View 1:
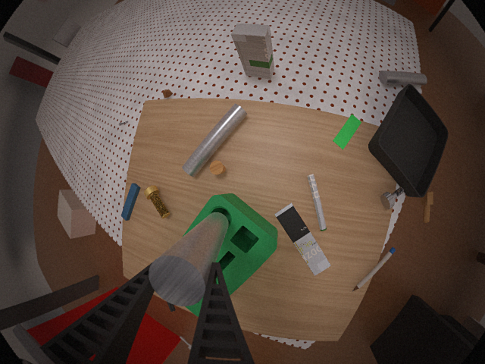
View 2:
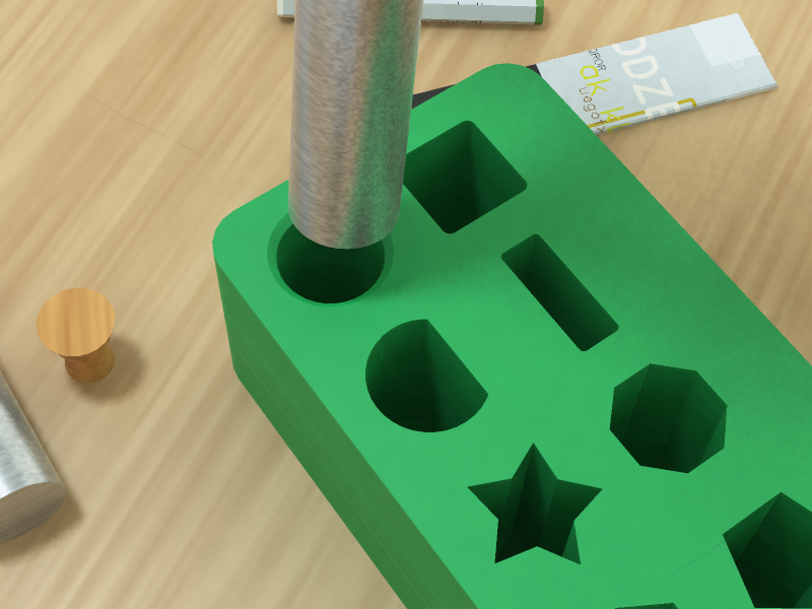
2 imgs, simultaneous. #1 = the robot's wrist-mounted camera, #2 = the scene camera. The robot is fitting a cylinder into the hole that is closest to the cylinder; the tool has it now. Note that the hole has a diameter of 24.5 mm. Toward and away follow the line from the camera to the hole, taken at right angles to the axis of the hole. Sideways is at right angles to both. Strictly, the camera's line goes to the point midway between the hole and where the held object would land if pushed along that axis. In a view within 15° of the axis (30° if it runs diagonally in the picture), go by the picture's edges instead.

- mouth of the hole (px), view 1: (219, 218)
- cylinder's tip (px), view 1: (216, 223)
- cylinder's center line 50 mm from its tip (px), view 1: (207, 237)
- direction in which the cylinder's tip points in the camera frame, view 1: [0.00, 0.03, 1.00]
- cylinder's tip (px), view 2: (343, 207)
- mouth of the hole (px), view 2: (330, 251)
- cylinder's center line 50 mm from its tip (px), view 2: (357, 26)
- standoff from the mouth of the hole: 15.6 mm
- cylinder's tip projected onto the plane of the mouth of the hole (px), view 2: (344, 245)
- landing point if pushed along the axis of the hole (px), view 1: (221, 221)

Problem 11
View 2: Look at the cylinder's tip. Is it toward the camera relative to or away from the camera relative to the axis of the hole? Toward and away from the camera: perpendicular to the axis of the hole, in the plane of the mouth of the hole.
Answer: away

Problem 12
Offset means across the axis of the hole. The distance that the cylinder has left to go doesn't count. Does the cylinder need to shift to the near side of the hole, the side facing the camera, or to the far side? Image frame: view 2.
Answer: near

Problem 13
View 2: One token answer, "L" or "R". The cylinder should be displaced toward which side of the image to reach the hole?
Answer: L

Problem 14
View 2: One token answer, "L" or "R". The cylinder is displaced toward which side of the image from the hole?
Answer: R

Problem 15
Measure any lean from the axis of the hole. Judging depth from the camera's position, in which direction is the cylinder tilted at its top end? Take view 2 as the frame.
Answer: Away from the camera's position

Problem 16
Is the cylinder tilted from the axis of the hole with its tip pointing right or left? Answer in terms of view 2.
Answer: left
